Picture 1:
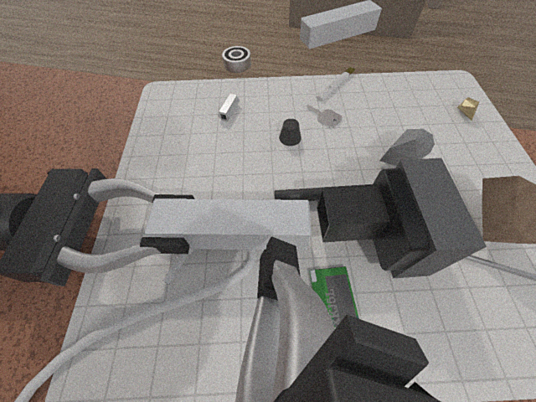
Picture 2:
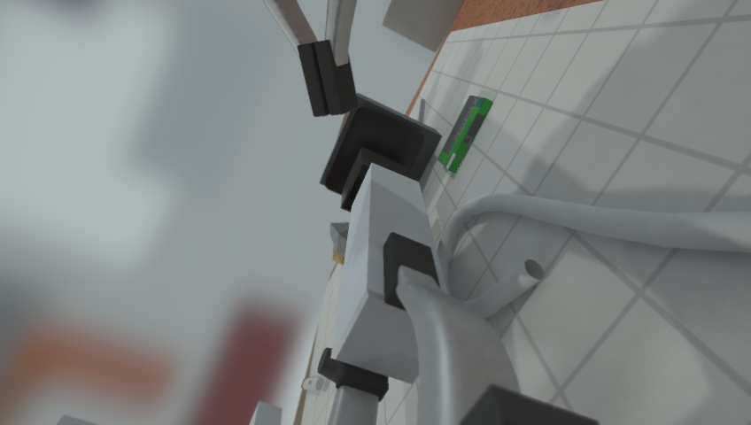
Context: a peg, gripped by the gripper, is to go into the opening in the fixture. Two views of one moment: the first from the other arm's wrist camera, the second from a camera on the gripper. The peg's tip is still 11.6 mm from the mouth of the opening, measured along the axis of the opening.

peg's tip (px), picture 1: (308, 225)
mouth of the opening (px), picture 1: (322, 215)
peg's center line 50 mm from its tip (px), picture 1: (241, 225)
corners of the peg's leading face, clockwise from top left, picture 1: (309, 202), (311, 234), (307, 248), (305, 218)
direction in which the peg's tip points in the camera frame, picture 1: [1.00, 0.01, -0.02]
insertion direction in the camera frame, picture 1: [1.00, -0.06, 0.02]
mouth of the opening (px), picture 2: (375, 195)
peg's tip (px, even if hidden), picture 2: (384, 193)
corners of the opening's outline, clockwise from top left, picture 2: (362, 164), (407, 183), (386, 225), (343, 207)
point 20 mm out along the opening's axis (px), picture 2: (376, 207)
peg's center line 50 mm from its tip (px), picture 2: (386, 236)
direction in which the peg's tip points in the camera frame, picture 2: [0.00, -0.42, 0.91]
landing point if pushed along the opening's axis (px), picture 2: (383, 187)
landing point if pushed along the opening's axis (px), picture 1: (323, 224)
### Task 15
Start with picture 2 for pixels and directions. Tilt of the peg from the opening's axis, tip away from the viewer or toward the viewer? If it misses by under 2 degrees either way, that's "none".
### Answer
toward
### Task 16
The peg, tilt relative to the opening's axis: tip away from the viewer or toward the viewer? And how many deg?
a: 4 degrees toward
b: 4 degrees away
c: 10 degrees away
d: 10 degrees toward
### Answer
a
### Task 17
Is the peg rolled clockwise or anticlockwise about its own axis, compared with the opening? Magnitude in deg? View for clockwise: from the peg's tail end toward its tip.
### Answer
anticlockwise, 1 degree
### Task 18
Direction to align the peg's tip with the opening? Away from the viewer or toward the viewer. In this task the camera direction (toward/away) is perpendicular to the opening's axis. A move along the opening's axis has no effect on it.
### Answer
away
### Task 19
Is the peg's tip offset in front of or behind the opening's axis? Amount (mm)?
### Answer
in front, 4.3 mm
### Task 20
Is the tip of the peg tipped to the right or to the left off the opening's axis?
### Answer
right
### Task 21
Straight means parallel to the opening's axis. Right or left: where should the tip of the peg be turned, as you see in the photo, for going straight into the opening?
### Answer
left
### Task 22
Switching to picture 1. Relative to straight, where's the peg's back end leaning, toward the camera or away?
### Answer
It's leaning away from the camera.
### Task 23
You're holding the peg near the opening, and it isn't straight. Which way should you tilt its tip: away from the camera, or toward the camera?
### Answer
away
